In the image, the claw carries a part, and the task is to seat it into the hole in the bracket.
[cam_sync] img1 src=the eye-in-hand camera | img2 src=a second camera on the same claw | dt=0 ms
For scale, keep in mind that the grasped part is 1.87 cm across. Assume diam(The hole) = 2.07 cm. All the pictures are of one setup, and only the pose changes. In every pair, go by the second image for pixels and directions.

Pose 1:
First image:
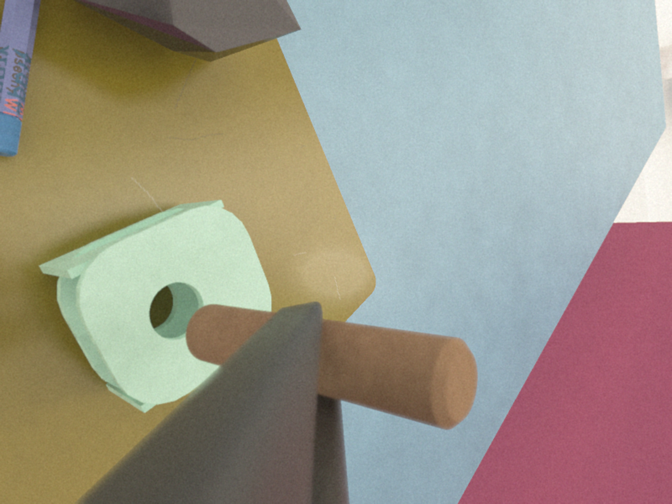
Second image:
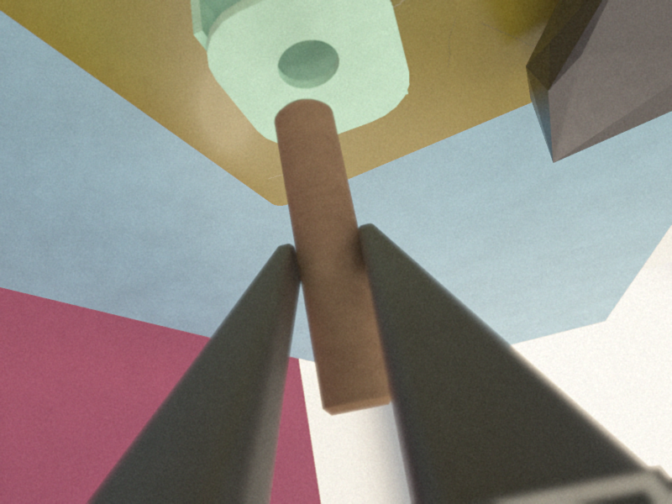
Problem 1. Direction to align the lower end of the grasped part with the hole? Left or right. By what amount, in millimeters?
right, 5.0 mm

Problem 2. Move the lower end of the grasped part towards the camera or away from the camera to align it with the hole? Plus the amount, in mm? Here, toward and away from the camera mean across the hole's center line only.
0.0 mm

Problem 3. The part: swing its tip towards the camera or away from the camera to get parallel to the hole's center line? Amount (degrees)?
away, 5°
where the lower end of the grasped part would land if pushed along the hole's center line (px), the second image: (293, 68)
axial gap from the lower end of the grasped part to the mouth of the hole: 19.1 mm

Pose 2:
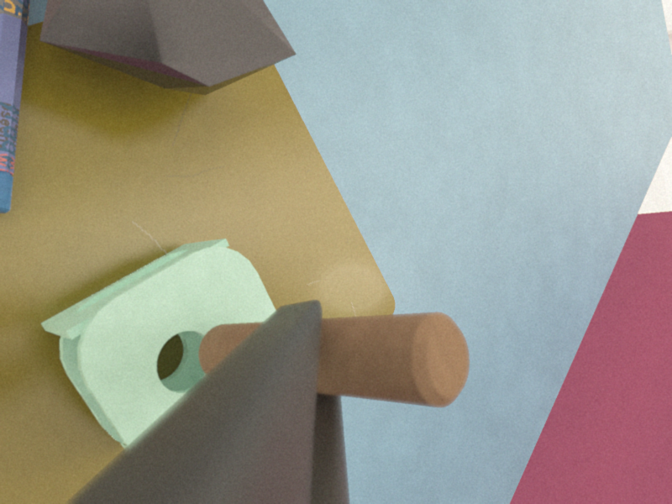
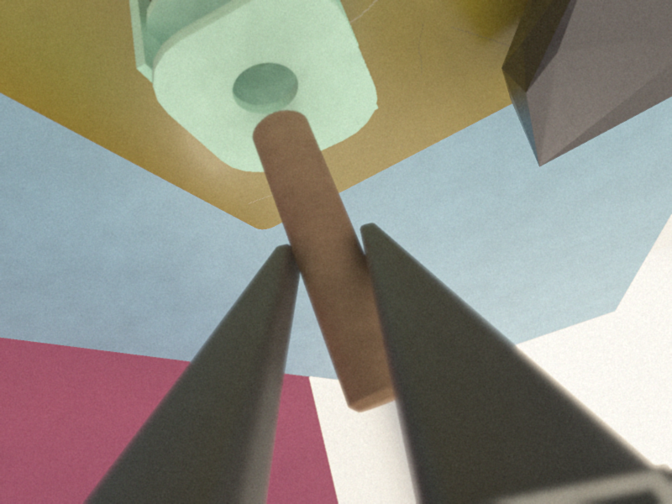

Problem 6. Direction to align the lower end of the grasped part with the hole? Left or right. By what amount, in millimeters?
left, 1.0 mm

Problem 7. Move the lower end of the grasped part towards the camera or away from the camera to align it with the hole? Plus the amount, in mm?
towards, 9.2 mm

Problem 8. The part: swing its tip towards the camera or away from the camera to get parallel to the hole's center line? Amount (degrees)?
away, 1°
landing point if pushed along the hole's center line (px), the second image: (274, 109)
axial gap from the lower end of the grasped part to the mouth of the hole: 7.6 mm
